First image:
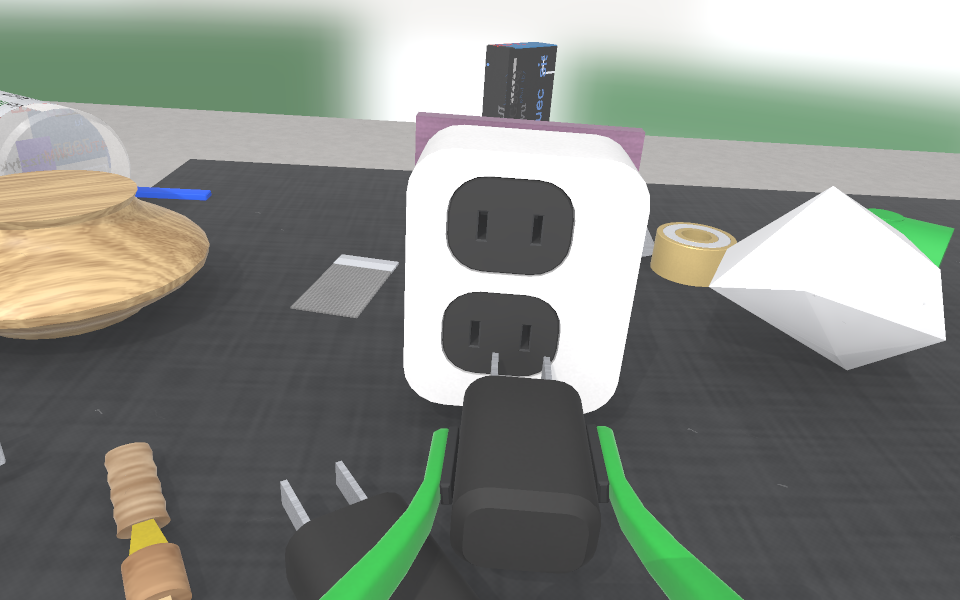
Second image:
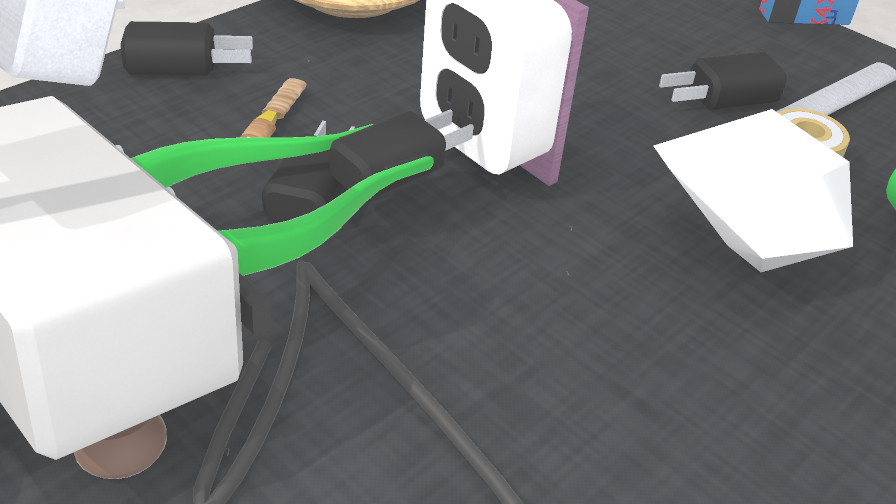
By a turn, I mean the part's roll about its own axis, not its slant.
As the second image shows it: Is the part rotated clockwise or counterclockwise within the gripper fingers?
clockwise
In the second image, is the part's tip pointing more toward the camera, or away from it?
away
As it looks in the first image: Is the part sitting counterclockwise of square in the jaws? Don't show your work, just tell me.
no
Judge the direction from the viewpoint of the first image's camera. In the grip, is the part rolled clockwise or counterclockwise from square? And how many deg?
clockwise, 7°
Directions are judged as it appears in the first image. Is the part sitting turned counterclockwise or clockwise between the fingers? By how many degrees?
clockwise, 7°
